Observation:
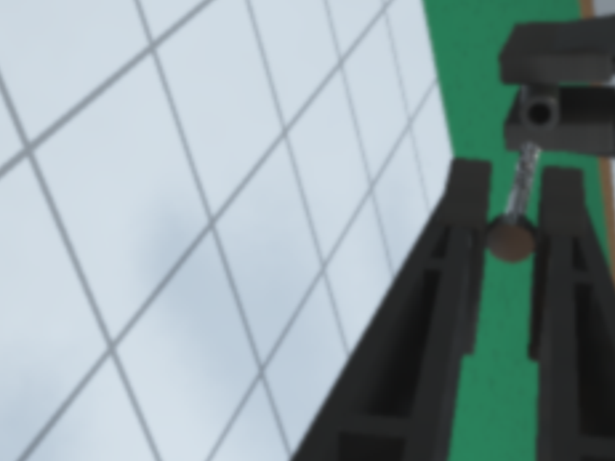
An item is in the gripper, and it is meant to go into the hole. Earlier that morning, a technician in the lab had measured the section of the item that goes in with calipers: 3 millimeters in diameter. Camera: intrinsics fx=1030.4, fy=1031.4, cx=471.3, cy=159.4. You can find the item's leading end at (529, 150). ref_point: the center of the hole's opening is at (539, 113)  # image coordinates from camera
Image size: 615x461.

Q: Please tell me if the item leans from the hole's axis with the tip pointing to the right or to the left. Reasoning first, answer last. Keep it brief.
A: Tip at (529, 150)
20 mm back along its center line: (514, 223)
If it were straight, that would be at (526, 205)
The difference has a component of 11.4 px to the left
At about 6.92 px/mm, that's 11.4 / 6.92 = 1.6 mm
Its tail end leans asin(1.6 / 20) = 5° that way, so its tip points to the right
Answer: Right

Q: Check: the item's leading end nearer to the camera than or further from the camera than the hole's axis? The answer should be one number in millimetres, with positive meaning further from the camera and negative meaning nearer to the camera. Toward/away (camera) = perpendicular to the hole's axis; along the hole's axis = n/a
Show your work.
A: Tip at (529, 150), hole at (539, 113)
Gap along the axis ≈ 16.2 mm
Pushed straight in, it lands at (531, 113)
Its miss has a component of 0.2 px further from the camera
Scale that way ≈ 5.31 px/mm
Offset = 0.2 / 5.31 = 0.0 mm
Answer: 0.0

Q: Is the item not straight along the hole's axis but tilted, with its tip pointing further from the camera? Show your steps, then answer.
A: If it were straight, the item would be seen about 23° from end-on
It's seen about 33° from end-on
Its tail end leans 33 - 23 = 10° further from the camera, so its tip points nearer to the camera
Answer: No
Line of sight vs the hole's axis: 21°
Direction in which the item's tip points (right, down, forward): [0.16, -0.54, 0.82]
